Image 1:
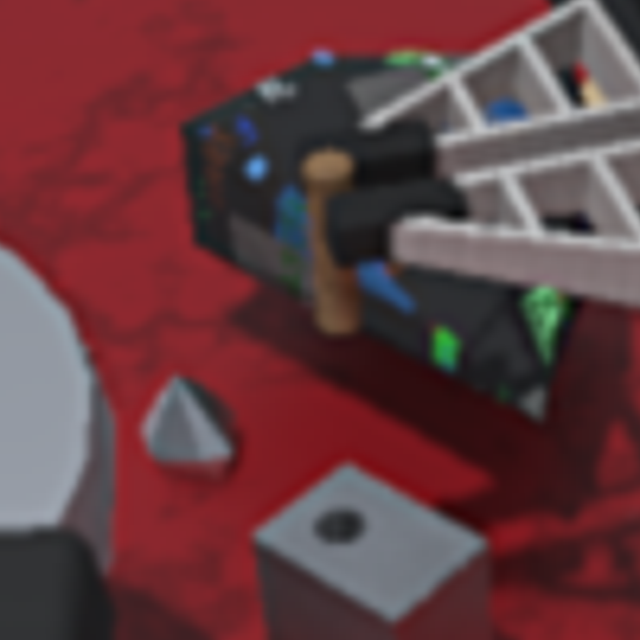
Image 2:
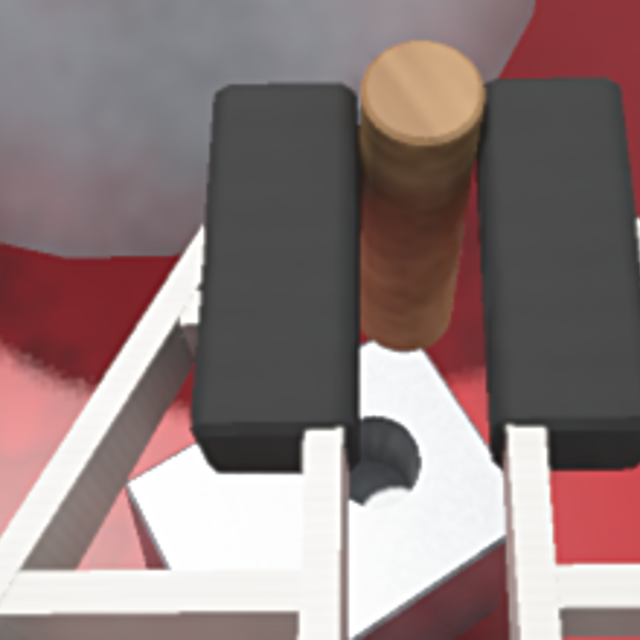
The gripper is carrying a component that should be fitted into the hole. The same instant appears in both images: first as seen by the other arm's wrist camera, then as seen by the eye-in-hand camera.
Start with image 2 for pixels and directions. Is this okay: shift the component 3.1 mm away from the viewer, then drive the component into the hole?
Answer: Yes. It's already straight, so go ahead.
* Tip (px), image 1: (340, 320)
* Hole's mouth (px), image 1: (340, 526)
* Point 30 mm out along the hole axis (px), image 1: (326, 385)
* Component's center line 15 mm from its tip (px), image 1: (334, 242)
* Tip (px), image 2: (403, 308)
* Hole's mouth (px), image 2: (375, 461)
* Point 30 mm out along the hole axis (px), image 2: (394, 334)
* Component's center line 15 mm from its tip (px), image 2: (412, 209)
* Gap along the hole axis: 42.0 mm
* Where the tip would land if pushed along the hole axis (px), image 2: (374, 494)
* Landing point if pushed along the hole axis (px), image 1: (358, 522)
